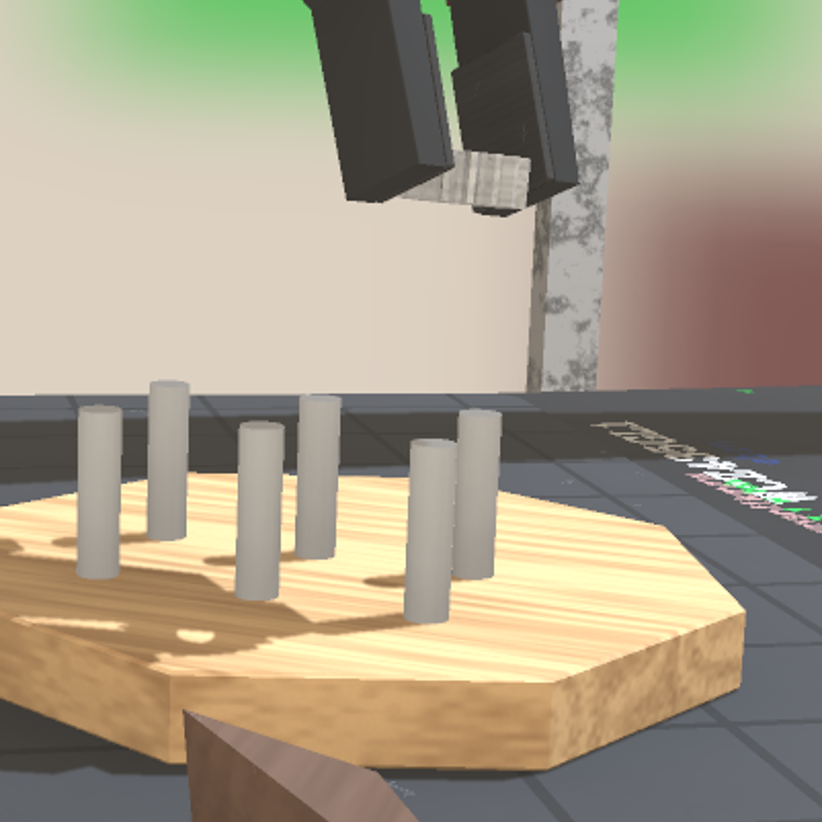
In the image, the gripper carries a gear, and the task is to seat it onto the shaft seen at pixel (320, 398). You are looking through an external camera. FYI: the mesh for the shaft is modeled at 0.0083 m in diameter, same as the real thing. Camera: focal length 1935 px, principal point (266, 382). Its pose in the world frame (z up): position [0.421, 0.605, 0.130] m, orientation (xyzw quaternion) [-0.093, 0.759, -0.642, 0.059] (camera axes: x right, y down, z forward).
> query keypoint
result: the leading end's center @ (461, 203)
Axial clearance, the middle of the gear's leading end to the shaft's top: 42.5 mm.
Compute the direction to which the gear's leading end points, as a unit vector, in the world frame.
[0.04, 0.10, -0.99]
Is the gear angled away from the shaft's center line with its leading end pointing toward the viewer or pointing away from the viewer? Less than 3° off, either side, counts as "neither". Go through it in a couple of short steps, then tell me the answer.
If it were straight, the gear would be seen about 86° from end-on
It's seen about 91° from end-on
Its top leans 91 - 86 = 5° away from the viewer, so its leading end points toward the viewer
Final answer: toward
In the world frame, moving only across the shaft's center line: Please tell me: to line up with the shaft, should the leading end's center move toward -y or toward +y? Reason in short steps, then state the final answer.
Move to the right ≈ -25.2 mm, along [-0.99, -0.15, 0.00]
Move away from the viewer ≈ 34.5 mm, along [0.15, -0.99, 0.00]
y: -25.2 × -0.15 + 34.5 × -0.99 = -30.4 mm
Final answer: -y
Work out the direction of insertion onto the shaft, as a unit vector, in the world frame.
[0.00, 0.00, -1.00]
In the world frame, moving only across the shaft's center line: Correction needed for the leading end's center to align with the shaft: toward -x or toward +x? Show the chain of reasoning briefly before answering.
Move to the right ≈ -25.2 mm, along [-0.99, -0.15, 0.00]
Move away from the viewer ≈ 34.5 mm, along [0.15, -0.99, 0.00]
x: -25.2 × -0.99 + 34.5 × 0.15 = 30.1 mm
Final answer: +x
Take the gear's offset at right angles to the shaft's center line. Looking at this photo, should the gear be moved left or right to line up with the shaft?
It should be moved left.
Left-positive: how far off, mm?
-25.2 mm
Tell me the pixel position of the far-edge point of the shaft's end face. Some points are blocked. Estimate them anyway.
(321, 394)
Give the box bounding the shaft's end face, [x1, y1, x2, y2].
[299, 394, 341, 401]
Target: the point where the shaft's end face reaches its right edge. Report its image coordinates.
(341, 398)
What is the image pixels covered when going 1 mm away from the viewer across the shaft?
0.9
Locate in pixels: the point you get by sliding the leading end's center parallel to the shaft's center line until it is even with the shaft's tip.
(451, 436)
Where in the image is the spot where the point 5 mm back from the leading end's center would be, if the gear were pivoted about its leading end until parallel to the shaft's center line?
(463, 175)
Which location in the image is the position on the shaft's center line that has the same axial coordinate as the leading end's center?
(327, 185)
